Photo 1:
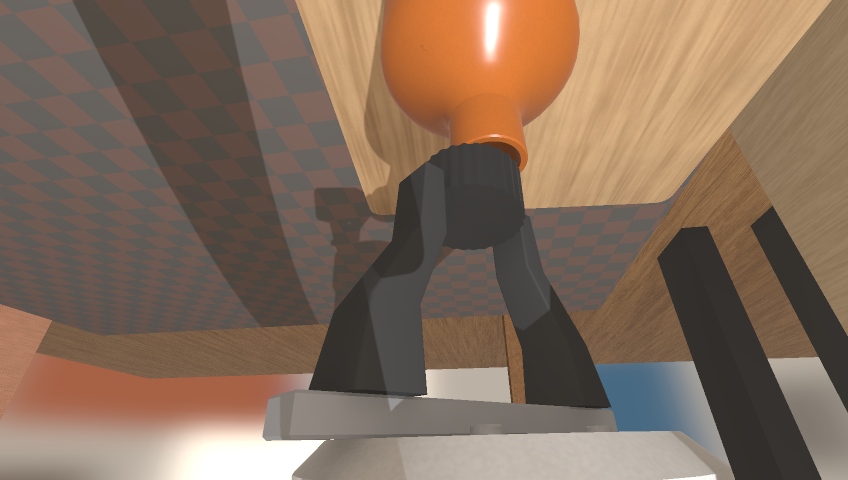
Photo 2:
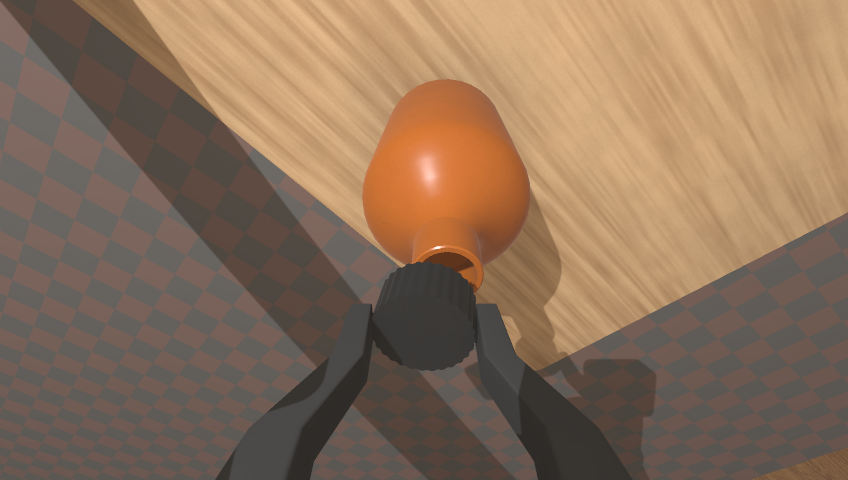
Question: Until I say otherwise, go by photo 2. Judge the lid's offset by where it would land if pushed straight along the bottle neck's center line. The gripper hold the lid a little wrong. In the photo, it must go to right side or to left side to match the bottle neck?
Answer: Right side
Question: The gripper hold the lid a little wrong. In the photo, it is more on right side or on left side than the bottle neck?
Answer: Left side
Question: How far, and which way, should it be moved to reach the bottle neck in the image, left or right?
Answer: 6 mm right
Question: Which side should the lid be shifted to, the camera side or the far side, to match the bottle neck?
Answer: The camera side, 3 mm.
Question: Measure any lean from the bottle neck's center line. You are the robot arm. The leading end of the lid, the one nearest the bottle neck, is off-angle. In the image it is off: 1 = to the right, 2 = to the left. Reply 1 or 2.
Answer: 1
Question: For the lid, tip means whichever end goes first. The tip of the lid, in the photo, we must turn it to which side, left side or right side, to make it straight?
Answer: left
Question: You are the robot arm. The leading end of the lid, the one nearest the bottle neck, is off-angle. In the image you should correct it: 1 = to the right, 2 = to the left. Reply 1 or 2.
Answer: 2
